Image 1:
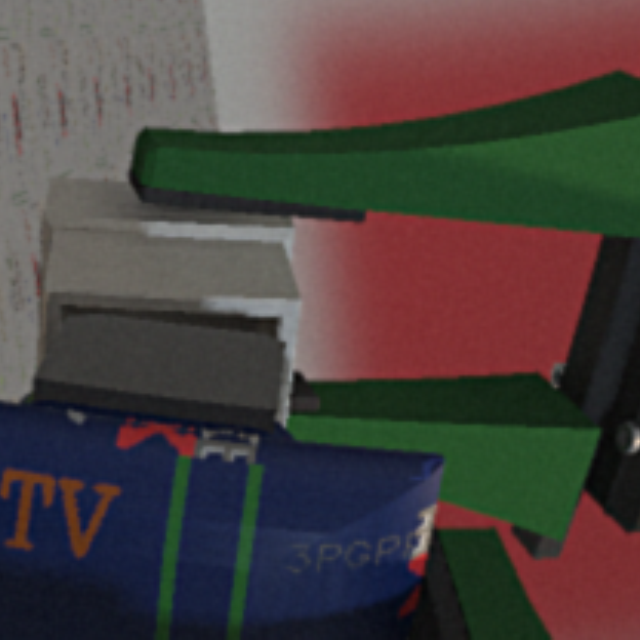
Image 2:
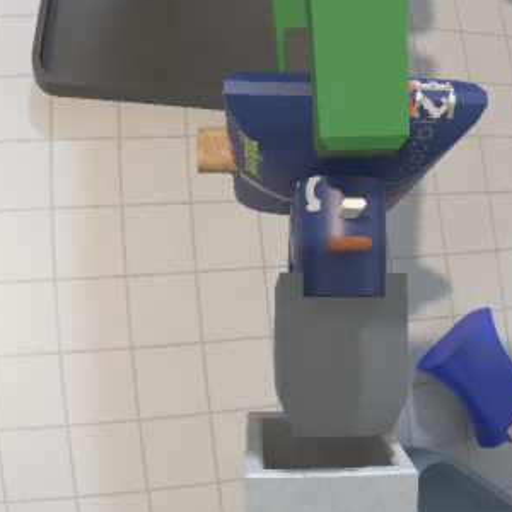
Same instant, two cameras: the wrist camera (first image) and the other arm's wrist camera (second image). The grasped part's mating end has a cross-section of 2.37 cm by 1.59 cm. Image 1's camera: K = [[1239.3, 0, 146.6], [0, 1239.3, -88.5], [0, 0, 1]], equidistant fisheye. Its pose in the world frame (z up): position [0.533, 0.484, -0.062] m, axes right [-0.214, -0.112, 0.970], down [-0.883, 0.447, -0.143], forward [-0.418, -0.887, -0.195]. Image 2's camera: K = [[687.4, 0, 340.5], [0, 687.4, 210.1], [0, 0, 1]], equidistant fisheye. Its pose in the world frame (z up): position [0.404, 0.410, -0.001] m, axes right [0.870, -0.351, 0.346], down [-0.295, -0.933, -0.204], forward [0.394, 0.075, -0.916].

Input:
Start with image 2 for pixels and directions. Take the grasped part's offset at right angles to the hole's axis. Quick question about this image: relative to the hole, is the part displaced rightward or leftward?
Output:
It's displaced rightward.
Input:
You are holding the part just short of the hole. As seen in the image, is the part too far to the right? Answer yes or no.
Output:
Yes
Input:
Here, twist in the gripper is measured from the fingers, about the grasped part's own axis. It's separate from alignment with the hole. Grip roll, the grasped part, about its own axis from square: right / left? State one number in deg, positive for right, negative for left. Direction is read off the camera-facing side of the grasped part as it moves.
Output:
0
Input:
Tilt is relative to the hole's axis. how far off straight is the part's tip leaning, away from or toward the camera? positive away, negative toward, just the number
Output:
-10°
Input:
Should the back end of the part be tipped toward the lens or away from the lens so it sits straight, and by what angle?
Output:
Toward the lens, 10°
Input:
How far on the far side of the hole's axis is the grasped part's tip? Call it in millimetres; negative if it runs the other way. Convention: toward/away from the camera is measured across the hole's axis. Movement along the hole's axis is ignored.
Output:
-0.8
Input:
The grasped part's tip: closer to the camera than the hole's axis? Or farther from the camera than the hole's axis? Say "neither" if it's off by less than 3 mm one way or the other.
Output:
neither
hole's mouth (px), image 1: x=166, y=378
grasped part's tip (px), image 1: x=177, y=372
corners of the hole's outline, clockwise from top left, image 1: x=63, y=308, x=279, y=319, x=264, y=442, x=57, y=432
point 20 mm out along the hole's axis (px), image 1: x=171, y=468
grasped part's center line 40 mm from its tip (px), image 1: x=110, y=575
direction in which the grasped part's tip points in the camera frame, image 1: [0.16, -0.10, 0.98]
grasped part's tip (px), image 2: x=334, y=427
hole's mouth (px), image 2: x=321, y=437
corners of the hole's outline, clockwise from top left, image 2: x=261, y=415, x=365, y=413, x=396, y=464, x=263, y=468
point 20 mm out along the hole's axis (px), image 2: x=322, y=297
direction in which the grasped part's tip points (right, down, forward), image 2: [0.01, 0.98, -0.19]
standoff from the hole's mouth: 1.8 mm
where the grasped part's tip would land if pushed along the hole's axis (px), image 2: x=334, y=439
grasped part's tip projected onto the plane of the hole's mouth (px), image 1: x=176, y=365
